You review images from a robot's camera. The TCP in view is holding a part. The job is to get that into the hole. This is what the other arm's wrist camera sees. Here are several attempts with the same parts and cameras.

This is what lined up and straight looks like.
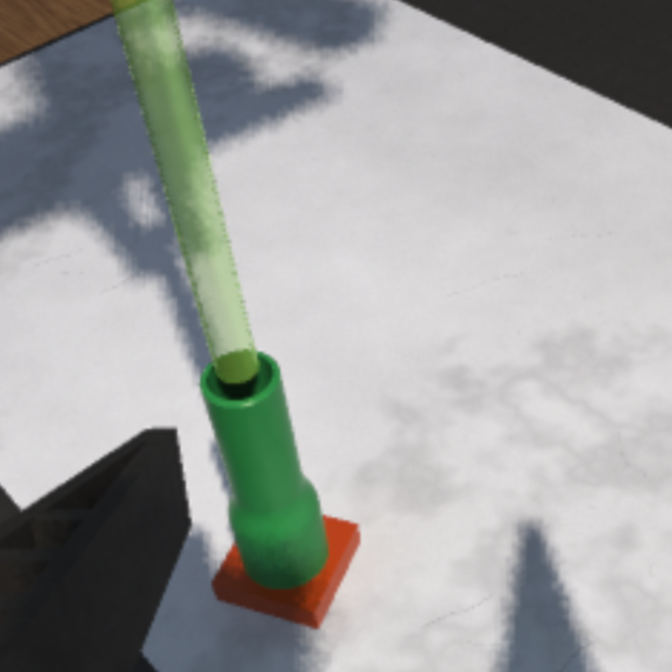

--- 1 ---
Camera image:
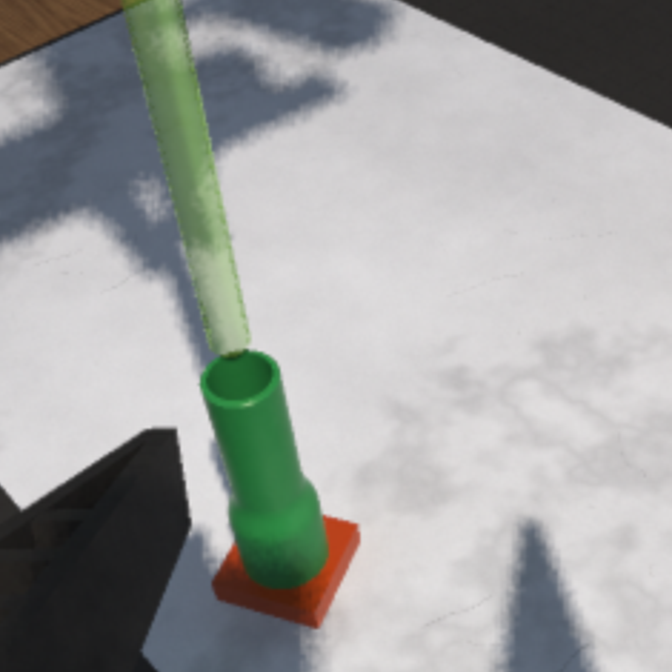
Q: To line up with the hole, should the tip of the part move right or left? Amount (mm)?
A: Right, 0.1 mm

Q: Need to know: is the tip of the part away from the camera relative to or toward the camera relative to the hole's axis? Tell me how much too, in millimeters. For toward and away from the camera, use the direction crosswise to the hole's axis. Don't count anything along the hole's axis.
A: Away, 8.4 mm

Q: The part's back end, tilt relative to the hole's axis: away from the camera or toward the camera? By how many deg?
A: Toward, 3 degrees

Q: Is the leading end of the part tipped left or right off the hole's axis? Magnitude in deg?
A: Left, 1 degree
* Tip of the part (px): (229, 341)
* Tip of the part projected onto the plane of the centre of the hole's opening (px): (231, 346)
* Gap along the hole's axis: 1.4 mm

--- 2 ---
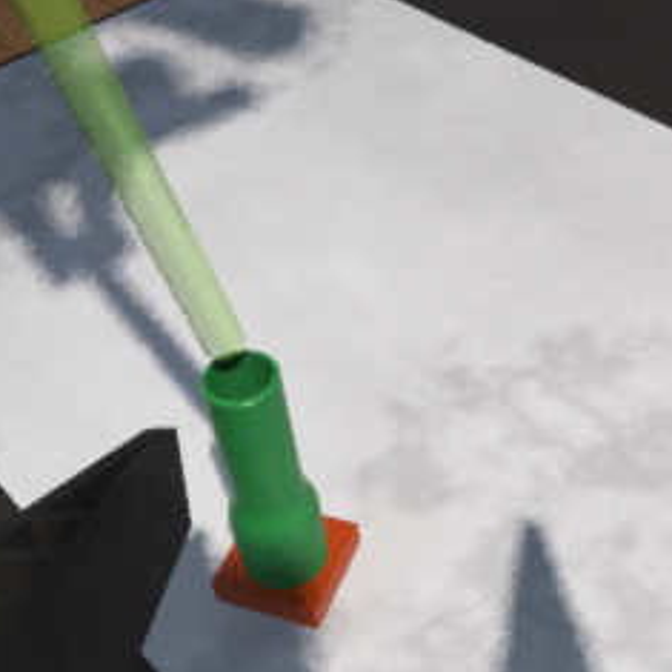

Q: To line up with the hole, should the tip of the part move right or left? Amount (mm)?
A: Right, 1.1 mm

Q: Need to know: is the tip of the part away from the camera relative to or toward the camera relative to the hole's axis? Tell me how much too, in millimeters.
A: Away, 3.9 mm

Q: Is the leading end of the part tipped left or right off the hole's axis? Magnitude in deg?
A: Right, 10 degrees
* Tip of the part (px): (224, 344)
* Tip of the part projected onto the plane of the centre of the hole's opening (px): (230, 363)
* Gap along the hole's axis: 5.0 mm

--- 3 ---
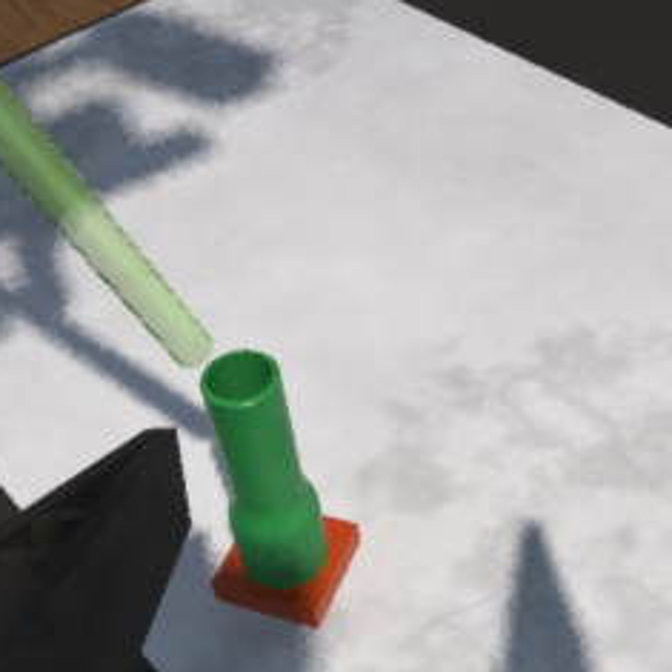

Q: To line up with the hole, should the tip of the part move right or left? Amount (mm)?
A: Right, 6.6 mm

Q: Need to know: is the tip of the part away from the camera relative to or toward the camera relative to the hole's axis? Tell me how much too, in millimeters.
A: Away, 6.4 mm

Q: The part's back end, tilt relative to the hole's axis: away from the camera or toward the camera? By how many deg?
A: Toward, 6 degrees

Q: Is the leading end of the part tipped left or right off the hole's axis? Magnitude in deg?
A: Right, 17 degrees
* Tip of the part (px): (194, 350)
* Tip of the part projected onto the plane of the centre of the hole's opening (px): (198, 362)
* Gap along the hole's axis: 3.1 mm
